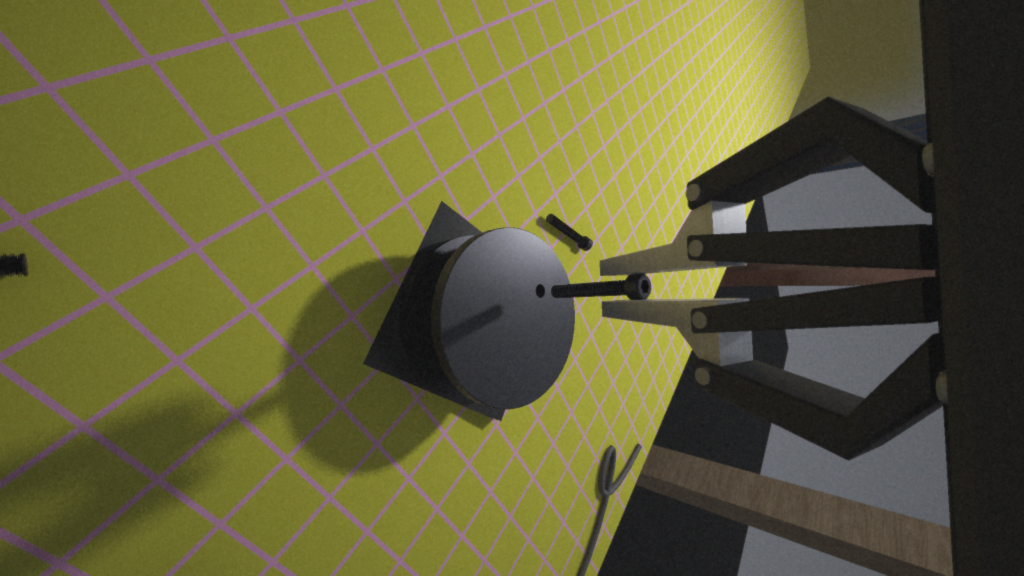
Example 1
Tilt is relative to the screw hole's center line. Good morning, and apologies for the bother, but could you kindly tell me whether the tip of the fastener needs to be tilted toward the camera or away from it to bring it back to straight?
Toward

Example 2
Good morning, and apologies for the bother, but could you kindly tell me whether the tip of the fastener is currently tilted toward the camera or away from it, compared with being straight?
Away

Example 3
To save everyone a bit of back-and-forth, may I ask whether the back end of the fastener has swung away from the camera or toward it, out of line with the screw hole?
Toward

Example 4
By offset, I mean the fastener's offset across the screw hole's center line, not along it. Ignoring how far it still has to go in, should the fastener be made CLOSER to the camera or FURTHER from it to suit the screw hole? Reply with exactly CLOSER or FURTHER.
FURTHER

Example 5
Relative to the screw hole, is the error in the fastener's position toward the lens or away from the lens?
Toward the lens

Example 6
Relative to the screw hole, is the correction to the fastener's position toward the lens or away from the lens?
Away from the lens
